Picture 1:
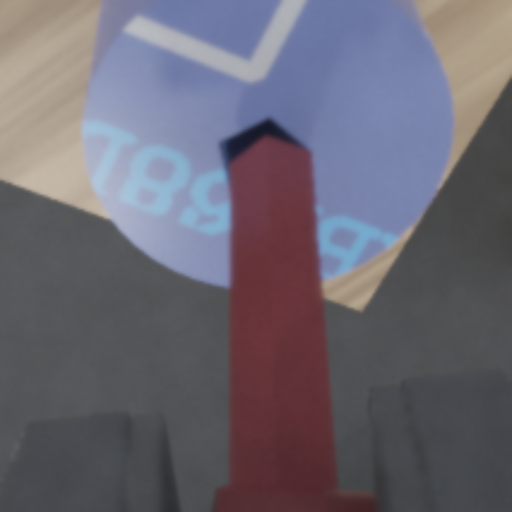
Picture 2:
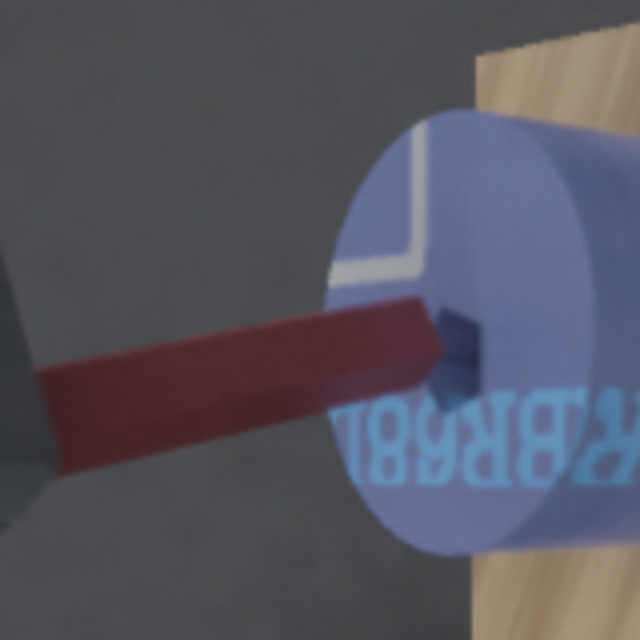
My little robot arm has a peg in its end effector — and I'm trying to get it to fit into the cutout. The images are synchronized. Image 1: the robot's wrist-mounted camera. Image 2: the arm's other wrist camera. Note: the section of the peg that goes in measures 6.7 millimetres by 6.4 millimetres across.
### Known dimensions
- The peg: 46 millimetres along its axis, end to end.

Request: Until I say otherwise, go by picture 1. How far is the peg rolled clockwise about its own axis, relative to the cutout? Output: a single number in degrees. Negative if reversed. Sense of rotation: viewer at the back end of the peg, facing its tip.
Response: -18
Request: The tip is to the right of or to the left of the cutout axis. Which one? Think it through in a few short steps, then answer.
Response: Tip at (273, 167), cutout at (262, 159)
Gap along the axis ≈ 3.5 mm
Pushed straight in, it lands at (270, 145)
Its miss has a component of 9.4 px to the right
Scale that way ≈ 11.87 px/mm
Offset = 9.4 / 11.87 = 0.8 mm
Answer: right
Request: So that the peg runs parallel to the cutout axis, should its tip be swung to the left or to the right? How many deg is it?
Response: 4° left
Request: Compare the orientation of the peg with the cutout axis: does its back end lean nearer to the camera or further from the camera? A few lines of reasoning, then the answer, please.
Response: Tip at (273, 167)
30 mm back along its center line: (286, 503)
If it were straight, that would be at (308, 428)
The difference has a component of 81.6 px further from the camera
At about 12.3 px/mm, that's 81.6 / 12.3 = 6.6 mm
Its back end leans asin(6.6 / 30) = 13° that way, so its tip points nearer to the camera
Answer: further
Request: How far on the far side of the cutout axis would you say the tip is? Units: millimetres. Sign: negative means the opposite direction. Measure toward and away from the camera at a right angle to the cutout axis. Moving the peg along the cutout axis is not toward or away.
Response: -1.2
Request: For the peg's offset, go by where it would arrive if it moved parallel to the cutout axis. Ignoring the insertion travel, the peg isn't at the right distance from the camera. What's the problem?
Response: It's too close to the camera.
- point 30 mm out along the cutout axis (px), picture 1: (292, 405)
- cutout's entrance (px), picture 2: (452, 361)
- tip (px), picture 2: (409, 338)
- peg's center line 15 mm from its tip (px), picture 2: (215, 381)
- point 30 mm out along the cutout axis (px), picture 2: (12, 345)
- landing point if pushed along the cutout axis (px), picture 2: (452, 340)
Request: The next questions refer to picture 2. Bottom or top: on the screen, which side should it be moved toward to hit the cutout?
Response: bottom
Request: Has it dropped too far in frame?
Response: No
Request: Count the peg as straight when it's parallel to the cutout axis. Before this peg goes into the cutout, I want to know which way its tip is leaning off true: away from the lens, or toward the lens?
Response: Away from the lens
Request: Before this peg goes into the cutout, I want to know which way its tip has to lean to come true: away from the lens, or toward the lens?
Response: Toward the lens
